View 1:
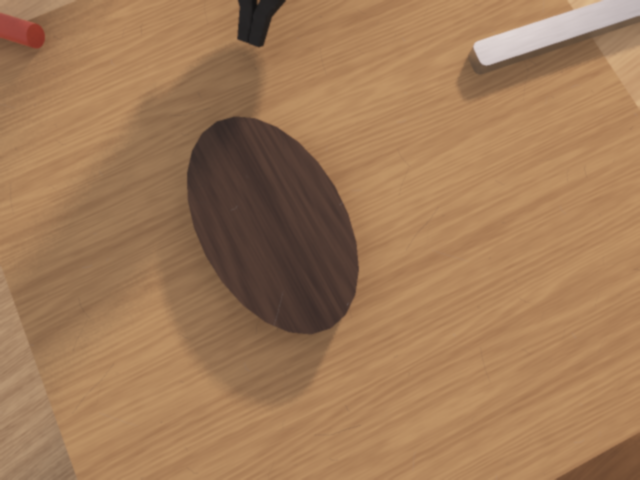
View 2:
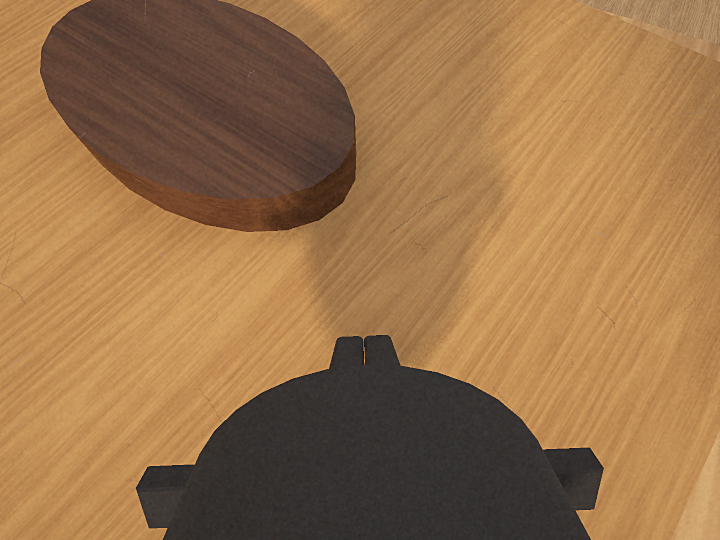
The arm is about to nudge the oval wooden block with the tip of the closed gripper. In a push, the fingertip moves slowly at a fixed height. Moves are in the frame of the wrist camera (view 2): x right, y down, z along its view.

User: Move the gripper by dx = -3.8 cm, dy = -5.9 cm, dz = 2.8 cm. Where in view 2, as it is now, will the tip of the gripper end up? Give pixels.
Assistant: (258, 175)

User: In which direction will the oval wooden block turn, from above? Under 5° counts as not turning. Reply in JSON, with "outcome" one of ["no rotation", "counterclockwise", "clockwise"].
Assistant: {"outcome": "no rotation"}

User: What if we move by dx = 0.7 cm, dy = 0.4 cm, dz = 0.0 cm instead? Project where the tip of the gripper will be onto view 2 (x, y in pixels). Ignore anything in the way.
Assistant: (386, 363)
